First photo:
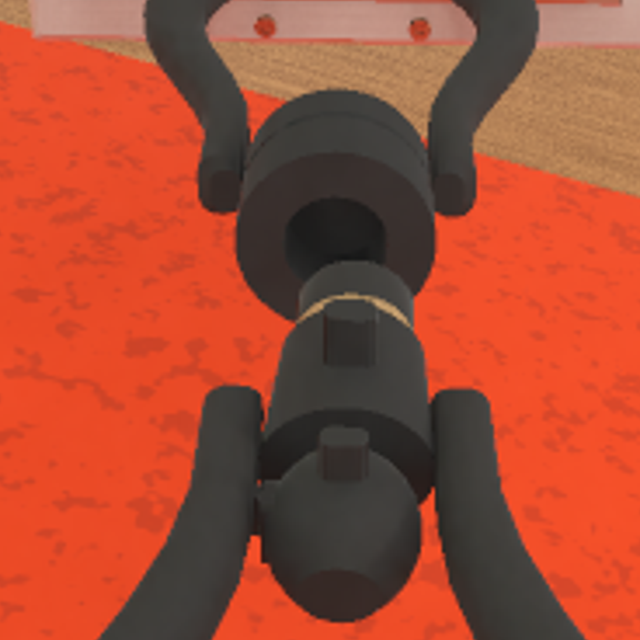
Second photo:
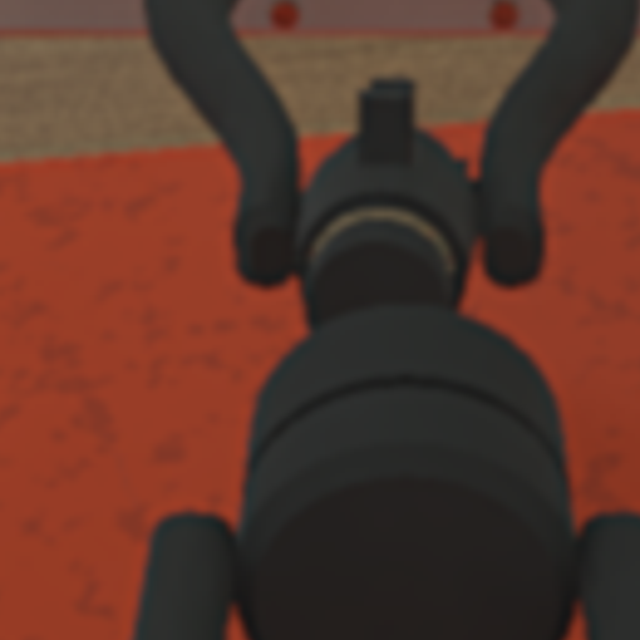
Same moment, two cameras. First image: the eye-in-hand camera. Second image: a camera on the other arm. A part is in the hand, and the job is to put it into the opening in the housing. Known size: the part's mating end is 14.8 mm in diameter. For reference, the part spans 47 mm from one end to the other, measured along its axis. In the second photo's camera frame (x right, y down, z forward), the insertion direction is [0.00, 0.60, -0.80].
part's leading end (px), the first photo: x=356, y=303
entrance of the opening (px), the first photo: x=335, y=245
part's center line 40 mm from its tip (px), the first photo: x=342, y=543
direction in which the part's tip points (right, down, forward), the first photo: [0.03, -0.70, 0.72]
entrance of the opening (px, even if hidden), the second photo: x=406, y=444
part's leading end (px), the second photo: x=376, y=311
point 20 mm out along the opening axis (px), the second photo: x=406, y=336
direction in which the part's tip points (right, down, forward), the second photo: [-0.03, 0.47, -0.88]
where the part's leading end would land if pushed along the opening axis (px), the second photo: x=374, y=420
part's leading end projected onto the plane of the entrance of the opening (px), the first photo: x=356, y=229

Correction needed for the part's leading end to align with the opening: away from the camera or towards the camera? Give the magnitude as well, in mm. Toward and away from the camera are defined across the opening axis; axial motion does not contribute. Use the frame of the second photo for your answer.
away, 3 mm

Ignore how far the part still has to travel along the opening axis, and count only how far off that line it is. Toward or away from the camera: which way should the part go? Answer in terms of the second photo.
Away from the camera

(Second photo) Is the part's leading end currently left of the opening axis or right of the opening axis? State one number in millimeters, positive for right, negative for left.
-3

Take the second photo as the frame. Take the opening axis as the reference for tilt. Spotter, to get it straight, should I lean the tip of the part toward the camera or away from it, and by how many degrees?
Away from the camera, 9.0°

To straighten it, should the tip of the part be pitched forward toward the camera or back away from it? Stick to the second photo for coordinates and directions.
The tip should be pitched back away from the camera.
